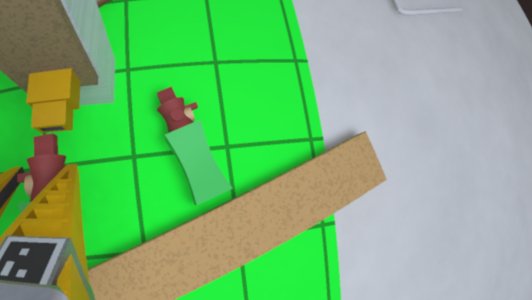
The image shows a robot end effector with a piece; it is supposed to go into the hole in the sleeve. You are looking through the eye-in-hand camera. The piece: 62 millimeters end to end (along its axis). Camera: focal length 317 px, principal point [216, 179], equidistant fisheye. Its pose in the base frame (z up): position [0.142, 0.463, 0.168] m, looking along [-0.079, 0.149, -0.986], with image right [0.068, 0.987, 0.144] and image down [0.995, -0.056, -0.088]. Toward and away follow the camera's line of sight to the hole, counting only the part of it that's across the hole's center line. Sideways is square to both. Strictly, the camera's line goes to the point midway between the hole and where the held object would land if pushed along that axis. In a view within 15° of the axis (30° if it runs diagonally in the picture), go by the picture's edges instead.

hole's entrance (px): [52, 128]
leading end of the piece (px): [45, 135]
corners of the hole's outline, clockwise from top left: [39, 128], [61, 126], [65, 129], [44, 131]
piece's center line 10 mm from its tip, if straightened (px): [45, 162]
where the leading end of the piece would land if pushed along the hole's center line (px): [45, 124]

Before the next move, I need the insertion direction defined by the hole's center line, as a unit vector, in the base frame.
[-1.00, 0.00, 0.00]

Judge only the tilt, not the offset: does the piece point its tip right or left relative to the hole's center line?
left

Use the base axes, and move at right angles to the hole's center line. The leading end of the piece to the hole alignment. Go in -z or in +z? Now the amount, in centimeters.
-z, 0.6 cm

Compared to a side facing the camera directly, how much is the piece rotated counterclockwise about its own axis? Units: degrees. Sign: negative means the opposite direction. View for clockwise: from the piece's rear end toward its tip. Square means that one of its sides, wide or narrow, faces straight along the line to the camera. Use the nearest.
27

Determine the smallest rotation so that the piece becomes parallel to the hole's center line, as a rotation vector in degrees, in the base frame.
[0, 0, -3]

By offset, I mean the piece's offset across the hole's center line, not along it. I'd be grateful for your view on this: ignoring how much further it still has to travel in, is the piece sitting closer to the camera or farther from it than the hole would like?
closer

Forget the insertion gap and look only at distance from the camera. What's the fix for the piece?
Move it away from the camera.
